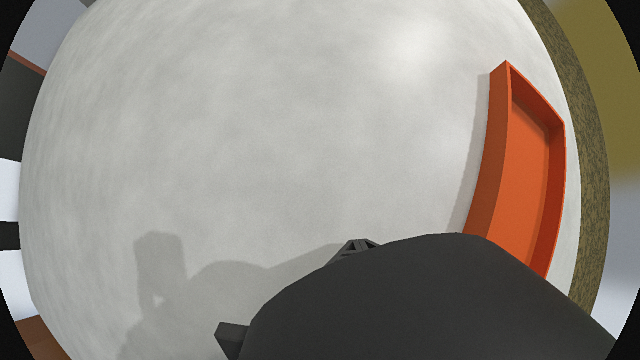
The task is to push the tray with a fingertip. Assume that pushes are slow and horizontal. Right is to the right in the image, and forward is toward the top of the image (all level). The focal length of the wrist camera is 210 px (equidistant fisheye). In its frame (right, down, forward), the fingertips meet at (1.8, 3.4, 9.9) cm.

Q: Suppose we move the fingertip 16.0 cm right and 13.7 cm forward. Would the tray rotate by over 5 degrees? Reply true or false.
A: true
